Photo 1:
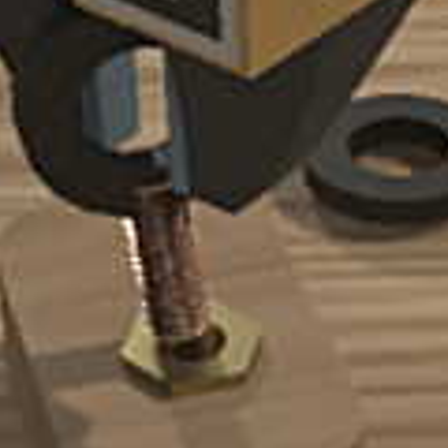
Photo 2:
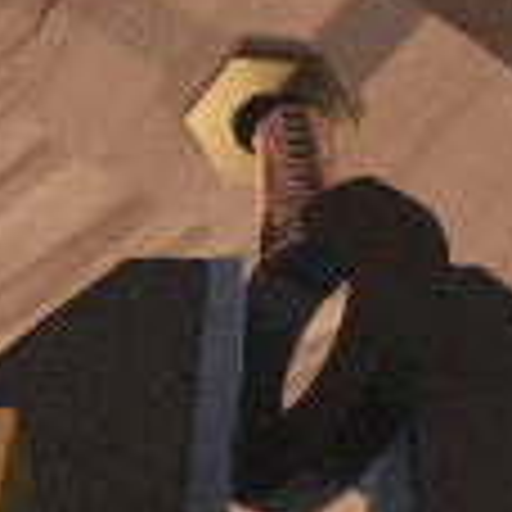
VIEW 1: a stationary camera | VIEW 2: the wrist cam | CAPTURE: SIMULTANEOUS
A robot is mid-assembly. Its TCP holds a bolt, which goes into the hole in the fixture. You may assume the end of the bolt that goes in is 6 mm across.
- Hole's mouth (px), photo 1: (192, 340)
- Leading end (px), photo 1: (178, 323)
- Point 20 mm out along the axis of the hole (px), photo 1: (182, 157)
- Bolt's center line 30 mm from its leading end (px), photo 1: (127, 40)
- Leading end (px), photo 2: (292, 135)
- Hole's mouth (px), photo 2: (272, 126)
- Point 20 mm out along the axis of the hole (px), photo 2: (261, 302)
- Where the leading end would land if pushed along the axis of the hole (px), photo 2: (292, 126)
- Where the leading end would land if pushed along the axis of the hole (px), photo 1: (178, 334)
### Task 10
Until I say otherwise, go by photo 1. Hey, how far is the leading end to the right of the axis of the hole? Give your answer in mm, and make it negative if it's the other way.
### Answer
-1.2
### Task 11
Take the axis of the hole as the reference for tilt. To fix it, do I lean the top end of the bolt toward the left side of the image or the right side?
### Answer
Right side
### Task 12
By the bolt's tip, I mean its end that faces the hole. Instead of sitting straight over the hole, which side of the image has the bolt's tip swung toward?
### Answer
Right
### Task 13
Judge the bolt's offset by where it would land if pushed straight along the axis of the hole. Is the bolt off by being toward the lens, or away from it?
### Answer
Away from the lens, 1.1 mm.
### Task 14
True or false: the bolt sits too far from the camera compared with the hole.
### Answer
True
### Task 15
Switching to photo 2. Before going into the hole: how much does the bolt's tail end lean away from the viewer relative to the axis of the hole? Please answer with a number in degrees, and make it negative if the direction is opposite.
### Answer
-3
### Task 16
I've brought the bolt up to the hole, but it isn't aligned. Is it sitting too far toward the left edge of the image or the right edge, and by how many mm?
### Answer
The right edge, 1.6 mm
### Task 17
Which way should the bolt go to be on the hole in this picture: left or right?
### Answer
left
